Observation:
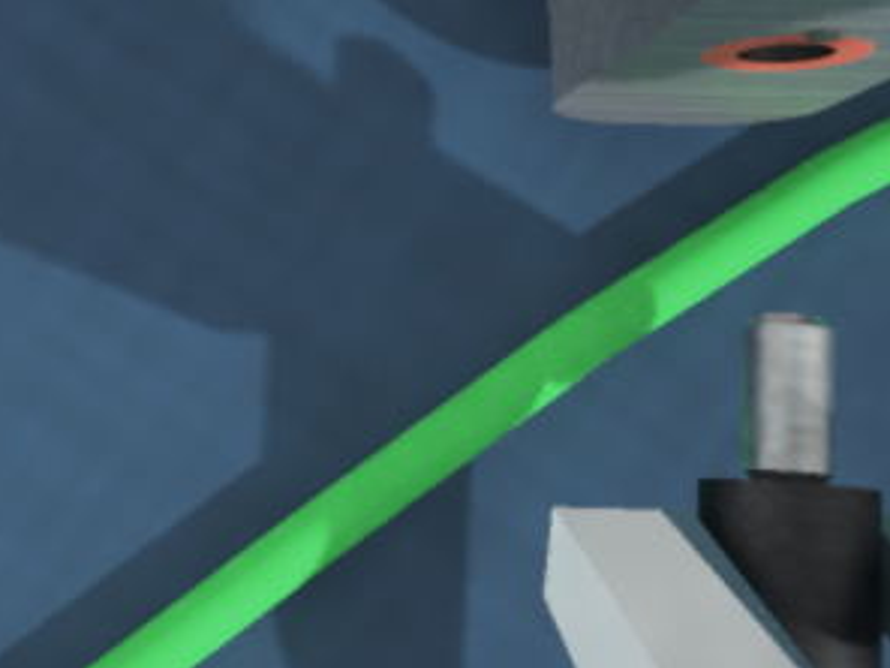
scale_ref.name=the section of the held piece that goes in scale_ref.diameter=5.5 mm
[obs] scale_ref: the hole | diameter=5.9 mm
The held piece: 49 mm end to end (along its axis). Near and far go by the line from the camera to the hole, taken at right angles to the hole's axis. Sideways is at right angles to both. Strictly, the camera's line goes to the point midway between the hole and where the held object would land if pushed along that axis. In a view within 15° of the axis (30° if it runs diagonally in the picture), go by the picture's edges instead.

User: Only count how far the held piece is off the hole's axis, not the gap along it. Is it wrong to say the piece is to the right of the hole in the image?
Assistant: Yes
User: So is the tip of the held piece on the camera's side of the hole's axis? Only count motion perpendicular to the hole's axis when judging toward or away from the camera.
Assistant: no
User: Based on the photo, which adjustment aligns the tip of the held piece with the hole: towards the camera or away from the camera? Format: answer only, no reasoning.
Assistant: towards
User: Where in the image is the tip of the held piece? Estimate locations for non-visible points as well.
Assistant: (788, 316)
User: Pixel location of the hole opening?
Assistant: (786, 53)
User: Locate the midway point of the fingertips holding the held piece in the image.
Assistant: (768, 549)
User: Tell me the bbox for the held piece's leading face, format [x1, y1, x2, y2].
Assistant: [757, 312, 820, 320]
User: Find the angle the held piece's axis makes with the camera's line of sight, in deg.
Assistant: 83°
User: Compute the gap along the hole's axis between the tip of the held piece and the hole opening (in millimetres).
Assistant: 16.1 mm
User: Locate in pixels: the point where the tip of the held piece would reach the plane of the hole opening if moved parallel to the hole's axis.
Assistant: (776, 77)
